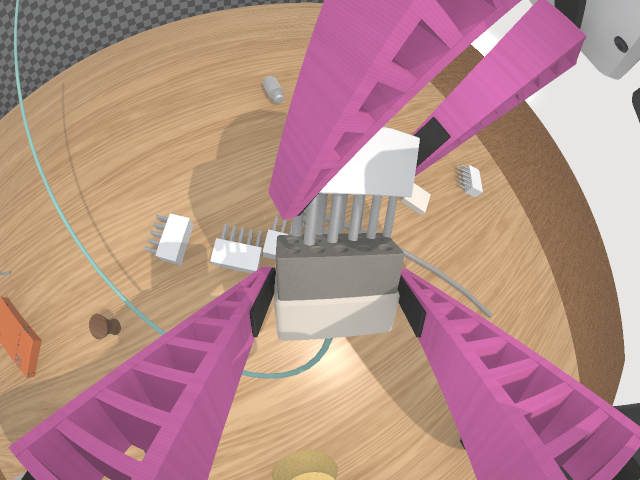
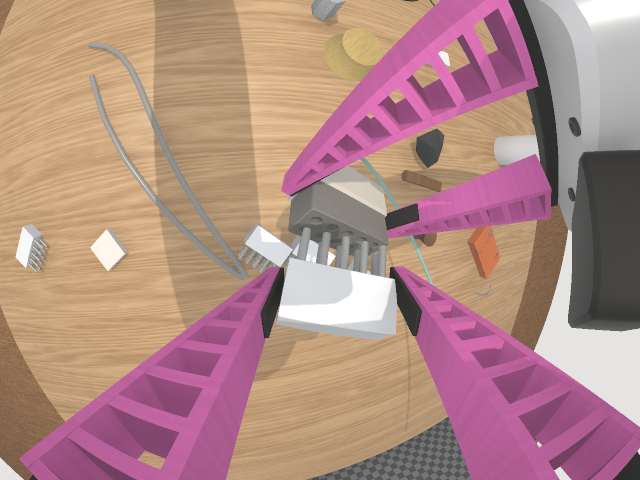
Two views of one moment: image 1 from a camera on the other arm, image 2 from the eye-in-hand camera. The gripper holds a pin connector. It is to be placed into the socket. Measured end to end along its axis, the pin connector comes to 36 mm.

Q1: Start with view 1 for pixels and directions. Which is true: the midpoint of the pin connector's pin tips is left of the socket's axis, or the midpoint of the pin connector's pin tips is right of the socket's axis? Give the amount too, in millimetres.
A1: right, 2.0 mm
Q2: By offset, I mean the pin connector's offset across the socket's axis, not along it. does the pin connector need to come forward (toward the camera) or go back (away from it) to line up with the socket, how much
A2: back, 2.4 mm
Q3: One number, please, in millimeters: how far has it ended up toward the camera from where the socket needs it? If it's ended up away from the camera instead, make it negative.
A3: +2.4 mm
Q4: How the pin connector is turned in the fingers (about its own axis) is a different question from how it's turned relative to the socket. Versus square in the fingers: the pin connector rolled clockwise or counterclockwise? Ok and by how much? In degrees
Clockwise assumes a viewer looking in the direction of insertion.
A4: clockwise, 13 degrees
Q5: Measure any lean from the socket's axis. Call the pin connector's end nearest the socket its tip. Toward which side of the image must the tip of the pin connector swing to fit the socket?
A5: Right
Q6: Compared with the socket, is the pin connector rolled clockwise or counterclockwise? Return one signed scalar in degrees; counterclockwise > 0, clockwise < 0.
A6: 24
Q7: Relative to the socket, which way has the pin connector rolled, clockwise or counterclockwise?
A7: counterclockwise
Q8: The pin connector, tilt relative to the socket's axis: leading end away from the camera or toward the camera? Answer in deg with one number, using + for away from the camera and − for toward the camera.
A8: -6
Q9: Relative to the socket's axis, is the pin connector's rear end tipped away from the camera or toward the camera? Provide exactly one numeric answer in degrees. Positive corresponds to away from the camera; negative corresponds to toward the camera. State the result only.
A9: 6
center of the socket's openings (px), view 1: [338, 243]
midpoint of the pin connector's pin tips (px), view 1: [345, 235]
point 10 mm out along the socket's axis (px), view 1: [340, 216]
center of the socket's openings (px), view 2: [341, 238]
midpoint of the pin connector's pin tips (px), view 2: [343, 243]
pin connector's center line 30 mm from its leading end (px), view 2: [335, 314]
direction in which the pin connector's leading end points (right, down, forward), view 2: [0.13, -0.86, 0.50]
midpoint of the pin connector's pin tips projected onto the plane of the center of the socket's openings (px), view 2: [342, 234]
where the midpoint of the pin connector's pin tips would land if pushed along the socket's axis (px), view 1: [344, 247]
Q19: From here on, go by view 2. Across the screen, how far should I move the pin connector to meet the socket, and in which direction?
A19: 0.8 mm to the left
